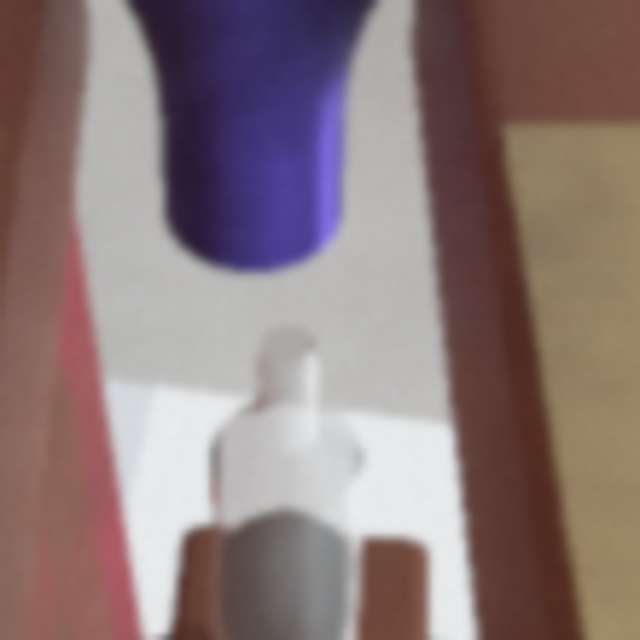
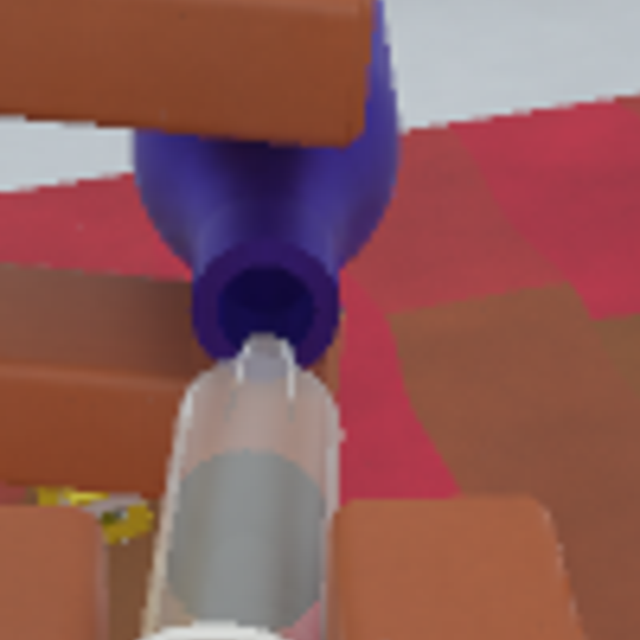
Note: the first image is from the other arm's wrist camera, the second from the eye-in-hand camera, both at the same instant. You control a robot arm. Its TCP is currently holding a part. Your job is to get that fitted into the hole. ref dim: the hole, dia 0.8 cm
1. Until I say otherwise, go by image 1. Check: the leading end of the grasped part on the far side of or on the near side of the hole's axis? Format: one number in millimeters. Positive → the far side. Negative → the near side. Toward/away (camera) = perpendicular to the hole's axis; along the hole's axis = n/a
-0.1
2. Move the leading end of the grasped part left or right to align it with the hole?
left
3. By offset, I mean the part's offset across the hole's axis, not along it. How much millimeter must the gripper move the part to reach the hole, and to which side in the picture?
2.4 mm to the left
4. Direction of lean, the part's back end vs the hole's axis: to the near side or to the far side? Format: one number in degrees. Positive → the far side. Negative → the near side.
-3
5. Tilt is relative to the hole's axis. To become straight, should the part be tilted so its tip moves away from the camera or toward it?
It should be tilted so its tip moves toward the camera.
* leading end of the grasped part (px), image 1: [287, 344]
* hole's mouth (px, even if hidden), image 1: [253, 207]
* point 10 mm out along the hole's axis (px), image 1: [253, 307]
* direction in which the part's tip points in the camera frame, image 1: [0.00, -0.81, -0.59]
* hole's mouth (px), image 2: [265, 311]
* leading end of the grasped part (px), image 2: [266, 358]
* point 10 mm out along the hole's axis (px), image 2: [265, 365]
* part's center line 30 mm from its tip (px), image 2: [245, 561]
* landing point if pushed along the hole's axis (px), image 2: [266, 283]
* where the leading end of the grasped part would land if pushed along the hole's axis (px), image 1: [289, 208]
